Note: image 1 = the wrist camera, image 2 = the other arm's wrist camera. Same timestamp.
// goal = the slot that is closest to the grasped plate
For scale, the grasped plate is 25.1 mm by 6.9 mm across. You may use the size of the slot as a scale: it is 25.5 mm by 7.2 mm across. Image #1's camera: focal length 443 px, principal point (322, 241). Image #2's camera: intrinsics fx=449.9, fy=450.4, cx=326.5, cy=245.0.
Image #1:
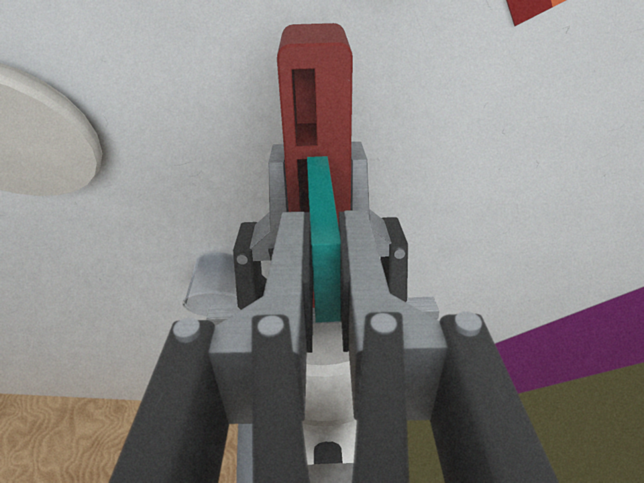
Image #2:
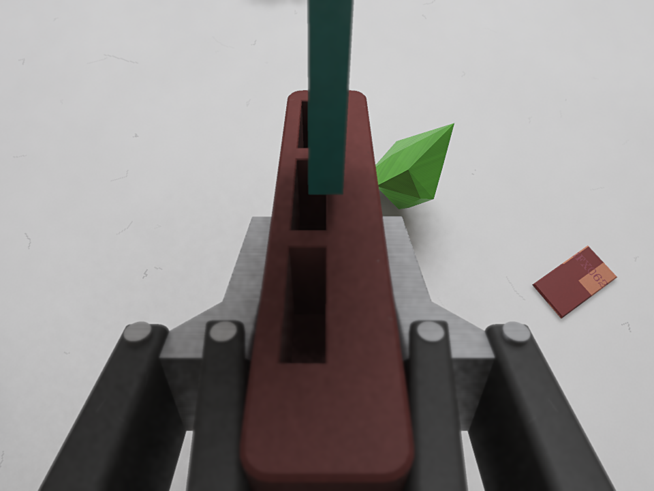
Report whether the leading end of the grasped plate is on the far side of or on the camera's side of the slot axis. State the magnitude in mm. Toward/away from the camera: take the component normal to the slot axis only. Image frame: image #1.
Camera's side, 3.4 mm
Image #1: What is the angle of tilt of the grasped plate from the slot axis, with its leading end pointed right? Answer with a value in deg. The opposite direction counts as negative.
-1
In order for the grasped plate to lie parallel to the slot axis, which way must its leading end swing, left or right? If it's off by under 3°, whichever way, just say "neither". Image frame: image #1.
neither
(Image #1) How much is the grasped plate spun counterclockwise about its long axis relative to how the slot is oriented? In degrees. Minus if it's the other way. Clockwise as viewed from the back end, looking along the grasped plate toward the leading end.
0
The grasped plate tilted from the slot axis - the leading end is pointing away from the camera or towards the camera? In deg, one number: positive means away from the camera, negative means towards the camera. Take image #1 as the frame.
+3
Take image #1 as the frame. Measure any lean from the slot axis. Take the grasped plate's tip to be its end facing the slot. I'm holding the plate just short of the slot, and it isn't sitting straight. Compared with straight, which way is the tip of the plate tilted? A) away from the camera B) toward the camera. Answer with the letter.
A
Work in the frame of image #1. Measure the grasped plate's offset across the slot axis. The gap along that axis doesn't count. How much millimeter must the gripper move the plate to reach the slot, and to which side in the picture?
3.5 mm to the left
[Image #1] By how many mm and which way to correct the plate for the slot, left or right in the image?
3.5 mm left
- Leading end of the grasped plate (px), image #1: (318, 189)
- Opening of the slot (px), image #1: (308, 191)
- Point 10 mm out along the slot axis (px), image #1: (308, 205)
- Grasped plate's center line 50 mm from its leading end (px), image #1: (326, 276)
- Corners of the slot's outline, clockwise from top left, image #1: (296, 159), (317, 159), (319, 220), (300, 220)
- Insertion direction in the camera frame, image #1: [-0.03, -0.58, 0.81]
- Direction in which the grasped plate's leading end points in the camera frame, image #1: [-0.05, -0.54, 0.84]
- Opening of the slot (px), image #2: (310, 190)
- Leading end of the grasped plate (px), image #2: (325, 161)
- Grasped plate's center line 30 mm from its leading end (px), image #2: (329, 12)
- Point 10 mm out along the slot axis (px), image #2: (308, 152)
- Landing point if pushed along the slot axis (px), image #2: (325, 181)
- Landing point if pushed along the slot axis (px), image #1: (318, 182)
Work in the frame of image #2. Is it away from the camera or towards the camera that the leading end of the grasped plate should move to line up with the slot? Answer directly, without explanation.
Towards
